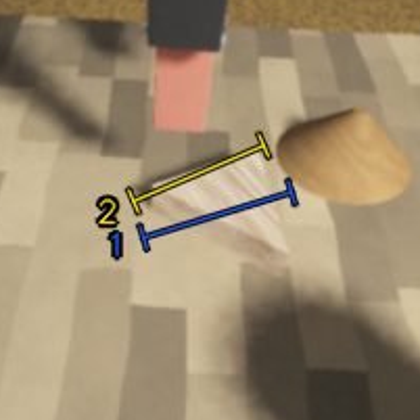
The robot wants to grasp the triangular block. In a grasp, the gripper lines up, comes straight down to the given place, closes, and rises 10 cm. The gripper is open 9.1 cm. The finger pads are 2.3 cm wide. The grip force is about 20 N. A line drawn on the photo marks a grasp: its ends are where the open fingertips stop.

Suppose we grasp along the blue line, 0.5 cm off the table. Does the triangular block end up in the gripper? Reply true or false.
true
